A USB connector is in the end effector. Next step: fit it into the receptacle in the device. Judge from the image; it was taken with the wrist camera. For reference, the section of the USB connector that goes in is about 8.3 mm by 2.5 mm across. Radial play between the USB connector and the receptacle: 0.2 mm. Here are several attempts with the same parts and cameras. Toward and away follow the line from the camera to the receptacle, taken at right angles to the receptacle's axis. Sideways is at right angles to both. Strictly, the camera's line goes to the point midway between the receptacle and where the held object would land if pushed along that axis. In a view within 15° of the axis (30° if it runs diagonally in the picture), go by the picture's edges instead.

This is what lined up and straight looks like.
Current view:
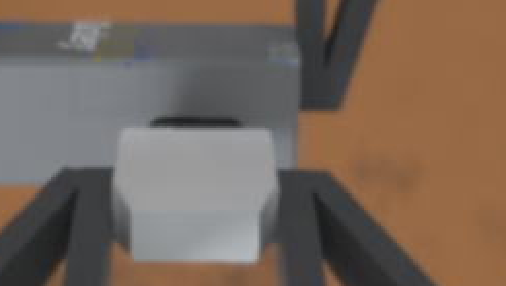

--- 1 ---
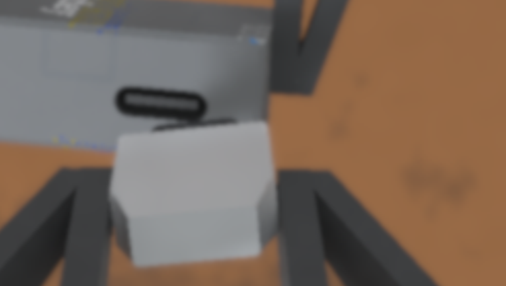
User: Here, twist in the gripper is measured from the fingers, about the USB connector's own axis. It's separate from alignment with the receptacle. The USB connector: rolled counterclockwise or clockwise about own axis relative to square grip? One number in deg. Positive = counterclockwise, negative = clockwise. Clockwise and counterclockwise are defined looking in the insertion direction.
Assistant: 6

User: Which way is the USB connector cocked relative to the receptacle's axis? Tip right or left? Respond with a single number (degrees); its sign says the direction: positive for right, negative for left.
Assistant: -6

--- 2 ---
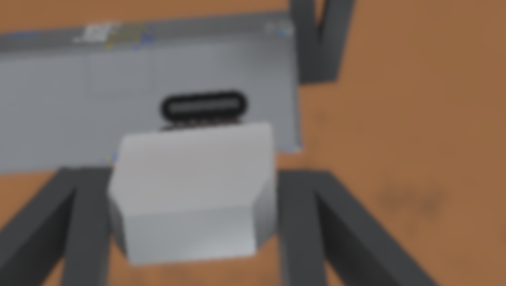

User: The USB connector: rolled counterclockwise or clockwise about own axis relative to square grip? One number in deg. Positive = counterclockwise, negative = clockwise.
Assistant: 7

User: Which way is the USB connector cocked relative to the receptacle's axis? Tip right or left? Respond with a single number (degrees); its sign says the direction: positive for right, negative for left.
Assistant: 2

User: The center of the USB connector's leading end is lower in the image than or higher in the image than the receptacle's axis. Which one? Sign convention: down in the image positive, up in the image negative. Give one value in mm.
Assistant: 0
